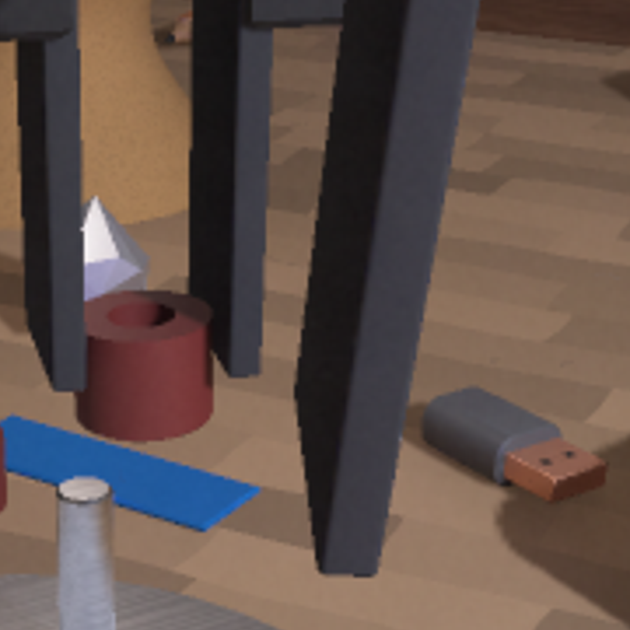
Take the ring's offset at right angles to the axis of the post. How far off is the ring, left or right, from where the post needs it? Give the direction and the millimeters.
7.6 mm right
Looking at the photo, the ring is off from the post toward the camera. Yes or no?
Yes
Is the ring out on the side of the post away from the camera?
No
